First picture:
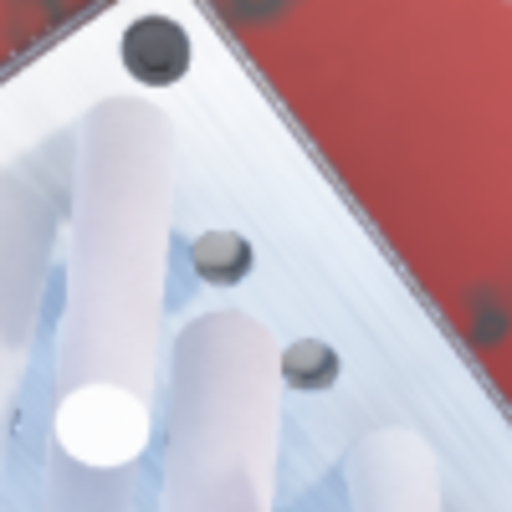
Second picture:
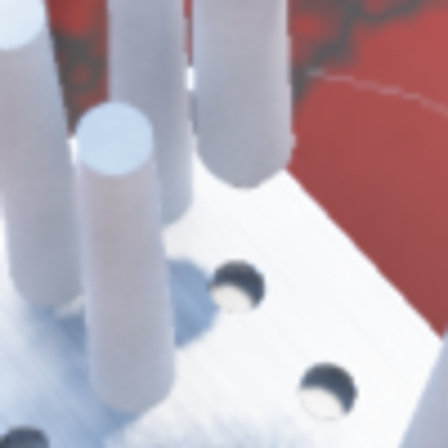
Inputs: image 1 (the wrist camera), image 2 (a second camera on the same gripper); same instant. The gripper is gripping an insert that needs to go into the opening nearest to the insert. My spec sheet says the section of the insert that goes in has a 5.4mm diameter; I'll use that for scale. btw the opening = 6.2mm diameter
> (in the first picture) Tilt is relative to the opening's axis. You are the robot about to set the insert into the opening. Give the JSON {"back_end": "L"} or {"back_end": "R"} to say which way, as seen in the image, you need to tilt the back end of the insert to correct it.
{"back_end": "R"}

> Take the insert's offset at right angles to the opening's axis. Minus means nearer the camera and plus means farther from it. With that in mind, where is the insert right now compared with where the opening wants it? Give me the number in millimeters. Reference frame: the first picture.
-3.3 mm

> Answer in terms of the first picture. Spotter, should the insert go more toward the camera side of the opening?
No

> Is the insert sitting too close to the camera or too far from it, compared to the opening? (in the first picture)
Too close

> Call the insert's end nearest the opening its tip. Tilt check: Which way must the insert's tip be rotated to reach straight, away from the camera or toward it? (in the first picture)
The tip must be rotated 2° toward the camera.

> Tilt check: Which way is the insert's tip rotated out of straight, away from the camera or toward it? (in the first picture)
The tip is rotated 2° away from the camera.
